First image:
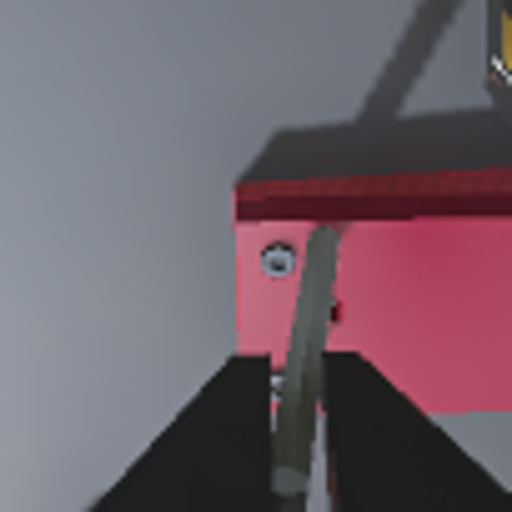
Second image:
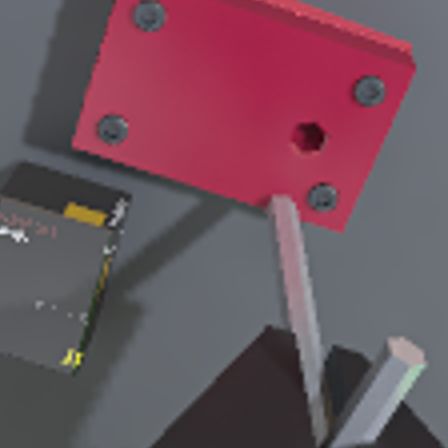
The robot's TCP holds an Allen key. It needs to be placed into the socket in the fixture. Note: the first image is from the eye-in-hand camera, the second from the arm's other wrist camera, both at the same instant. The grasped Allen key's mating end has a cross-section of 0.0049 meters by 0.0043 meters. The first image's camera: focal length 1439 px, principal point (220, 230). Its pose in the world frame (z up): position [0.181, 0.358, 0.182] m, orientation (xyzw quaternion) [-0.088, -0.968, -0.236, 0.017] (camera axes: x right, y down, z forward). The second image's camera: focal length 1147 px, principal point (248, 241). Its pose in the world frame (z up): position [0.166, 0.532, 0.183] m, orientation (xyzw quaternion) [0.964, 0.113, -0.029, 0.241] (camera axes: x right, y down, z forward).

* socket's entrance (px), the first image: (321, 313)
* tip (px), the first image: (324, 241)
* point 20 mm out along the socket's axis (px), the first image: (328, 394)
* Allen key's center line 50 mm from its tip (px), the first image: (292, 443)
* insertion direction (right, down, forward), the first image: [0.02, -0.46, 0.89]
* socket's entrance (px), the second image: (308, 139)
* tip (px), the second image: (281, 206)
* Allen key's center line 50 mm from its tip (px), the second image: (314, 417)
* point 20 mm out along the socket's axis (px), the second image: (311, 195)
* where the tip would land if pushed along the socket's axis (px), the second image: (281, 201)
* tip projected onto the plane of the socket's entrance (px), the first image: (323, 235)

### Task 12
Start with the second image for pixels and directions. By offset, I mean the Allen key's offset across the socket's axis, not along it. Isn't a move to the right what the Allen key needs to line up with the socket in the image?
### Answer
Yes

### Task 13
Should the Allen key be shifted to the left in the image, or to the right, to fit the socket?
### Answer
It should be shifted to the right.

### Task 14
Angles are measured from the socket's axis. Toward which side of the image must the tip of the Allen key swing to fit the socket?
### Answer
Right

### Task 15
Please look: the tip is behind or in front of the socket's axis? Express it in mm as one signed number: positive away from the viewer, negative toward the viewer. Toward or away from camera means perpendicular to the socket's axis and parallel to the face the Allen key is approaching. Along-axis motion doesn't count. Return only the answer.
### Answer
11.0

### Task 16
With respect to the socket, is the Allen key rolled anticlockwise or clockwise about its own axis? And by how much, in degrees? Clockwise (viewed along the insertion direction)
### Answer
Hard to tell from this view: probably between 15° clockwise and 19° anticlockwise. I'd look again from closer, or from another side.

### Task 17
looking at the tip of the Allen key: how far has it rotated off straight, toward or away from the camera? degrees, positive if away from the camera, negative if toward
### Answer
-6°

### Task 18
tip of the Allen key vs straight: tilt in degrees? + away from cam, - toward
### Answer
-6°

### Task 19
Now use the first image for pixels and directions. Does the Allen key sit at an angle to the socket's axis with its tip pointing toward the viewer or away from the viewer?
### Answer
away
